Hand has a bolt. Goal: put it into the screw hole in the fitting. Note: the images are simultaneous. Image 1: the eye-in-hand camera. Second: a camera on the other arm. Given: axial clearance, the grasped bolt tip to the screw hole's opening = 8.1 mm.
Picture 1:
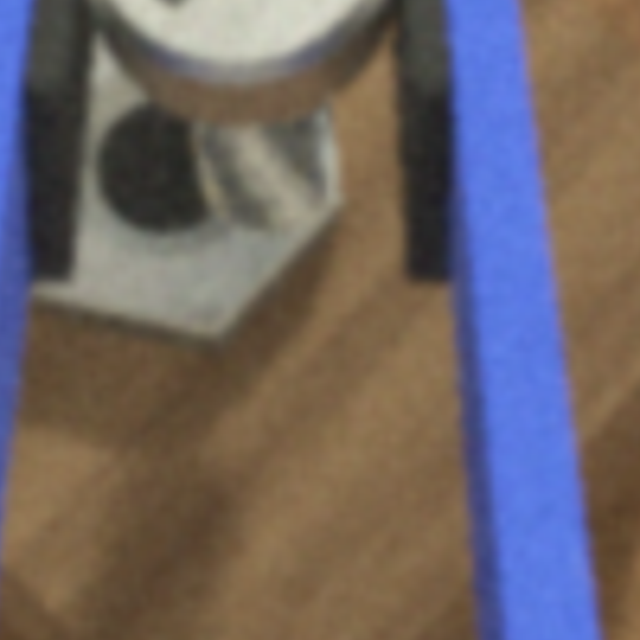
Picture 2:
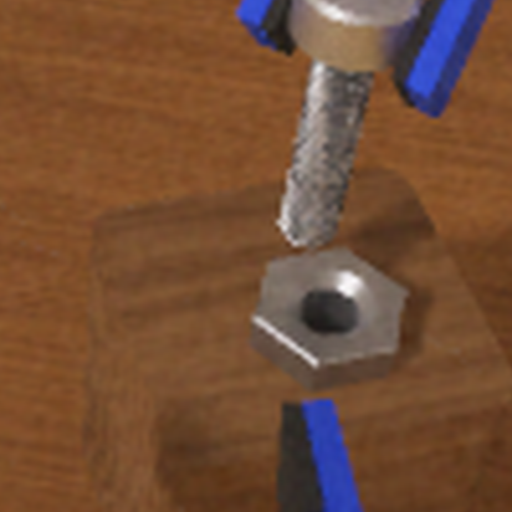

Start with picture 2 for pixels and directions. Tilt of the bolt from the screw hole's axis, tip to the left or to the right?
Left

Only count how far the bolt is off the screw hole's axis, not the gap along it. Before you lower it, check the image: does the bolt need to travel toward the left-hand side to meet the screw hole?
No

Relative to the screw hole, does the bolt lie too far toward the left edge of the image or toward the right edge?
It lies too far toward the left edge.

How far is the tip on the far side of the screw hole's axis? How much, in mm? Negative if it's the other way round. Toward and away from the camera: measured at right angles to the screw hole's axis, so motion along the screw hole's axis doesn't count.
5.1
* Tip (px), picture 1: (268, 171)
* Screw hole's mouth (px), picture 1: (162, 157)
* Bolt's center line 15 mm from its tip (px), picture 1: (258, 93)
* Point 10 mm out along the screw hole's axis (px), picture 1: (156, 109)
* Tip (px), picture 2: (307, 227)
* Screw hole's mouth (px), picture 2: (331, 302)
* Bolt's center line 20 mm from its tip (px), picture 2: (332, 117)
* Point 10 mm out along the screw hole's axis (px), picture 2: (342, 251)
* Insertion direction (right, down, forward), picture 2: [-0.04, 0.69, 0.72]
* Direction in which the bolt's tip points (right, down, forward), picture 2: [-0.06, 0.67, 0.74]
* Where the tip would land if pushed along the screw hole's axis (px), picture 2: (300, 268)
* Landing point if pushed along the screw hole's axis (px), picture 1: (269, 208)

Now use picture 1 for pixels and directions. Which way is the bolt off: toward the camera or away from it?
Toward the camera, 3.6 mm.

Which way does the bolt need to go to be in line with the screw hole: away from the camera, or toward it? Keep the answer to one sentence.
It needs to go away from the camera.

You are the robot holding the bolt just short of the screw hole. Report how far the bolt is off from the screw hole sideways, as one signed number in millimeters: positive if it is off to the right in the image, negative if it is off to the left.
+6.2 mm

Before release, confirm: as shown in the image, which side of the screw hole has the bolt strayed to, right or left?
Right

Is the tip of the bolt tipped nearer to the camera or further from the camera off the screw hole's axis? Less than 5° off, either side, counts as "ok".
ok

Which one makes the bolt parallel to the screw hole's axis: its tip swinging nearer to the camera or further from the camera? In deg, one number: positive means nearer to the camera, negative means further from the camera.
0
